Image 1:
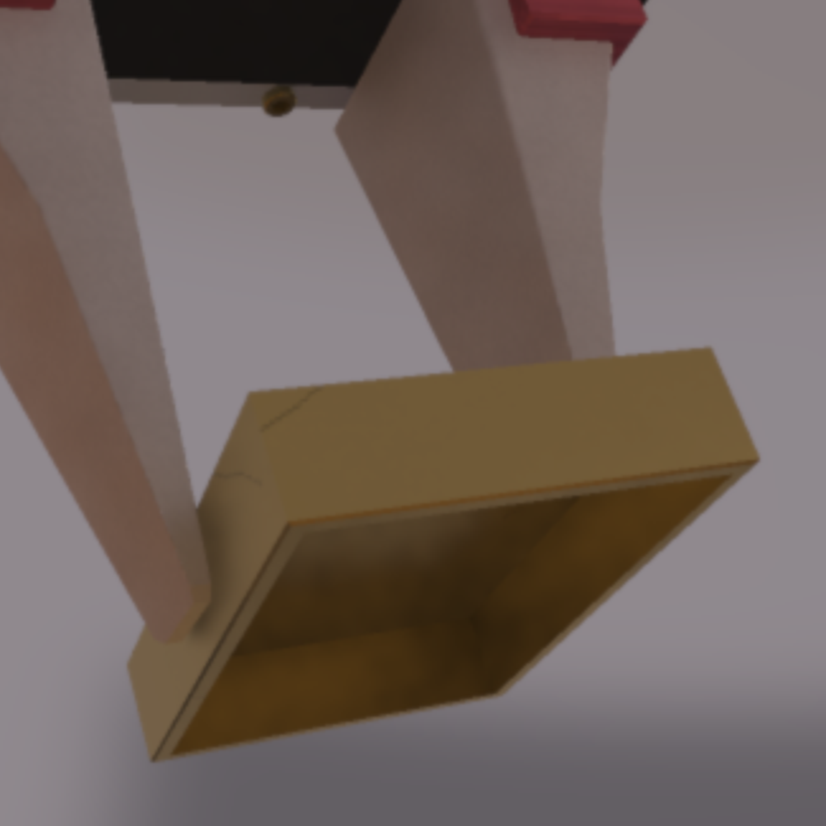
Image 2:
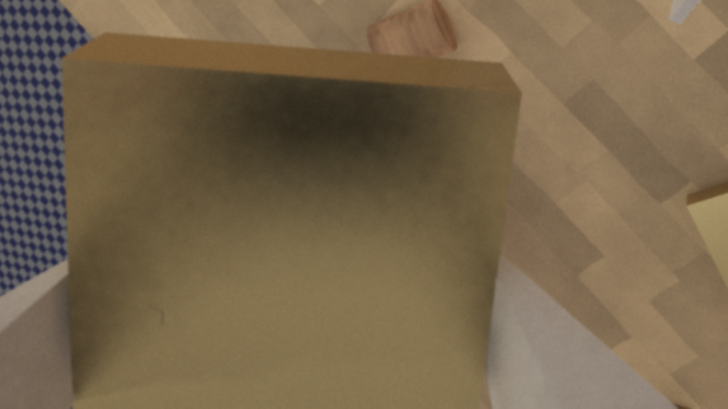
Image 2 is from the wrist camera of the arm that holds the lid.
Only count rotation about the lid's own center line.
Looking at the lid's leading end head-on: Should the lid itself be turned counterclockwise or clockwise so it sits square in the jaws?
Clockwise

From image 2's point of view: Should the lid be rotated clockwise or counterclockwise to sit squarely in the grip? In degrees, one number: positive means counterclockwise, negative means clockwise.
+4

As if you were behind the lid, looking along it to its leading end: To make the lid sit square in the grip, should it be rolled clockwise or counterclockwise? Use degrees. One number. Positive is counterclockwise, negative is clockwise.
+4

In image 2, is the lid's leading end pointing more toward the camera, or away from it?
Away
